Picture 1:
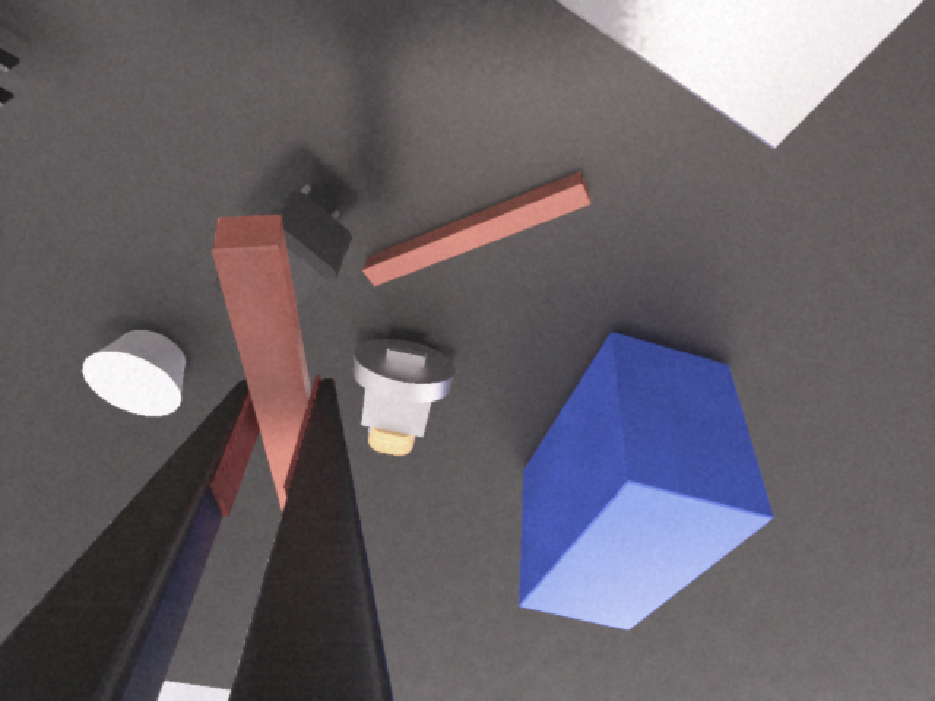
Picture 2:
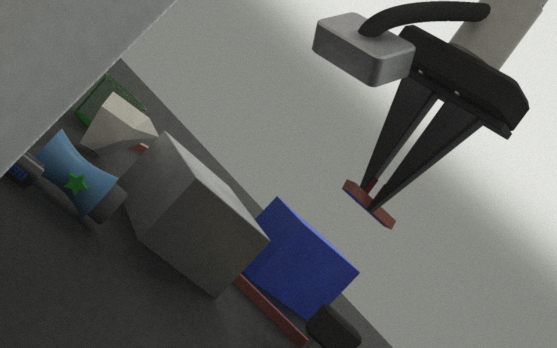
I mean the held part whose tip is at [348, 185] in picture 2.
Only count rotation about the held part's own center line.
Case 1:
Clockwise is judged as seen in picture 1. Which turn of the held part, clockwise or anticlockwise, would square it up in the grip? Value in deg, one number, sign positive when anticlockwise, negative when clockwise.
-11.4
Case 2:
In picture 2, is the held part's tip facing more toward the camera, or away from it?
toward
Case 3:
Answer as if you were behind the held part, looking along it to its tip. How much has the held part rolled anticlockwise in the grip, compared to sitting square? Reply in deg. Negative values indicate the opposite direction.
-11.4
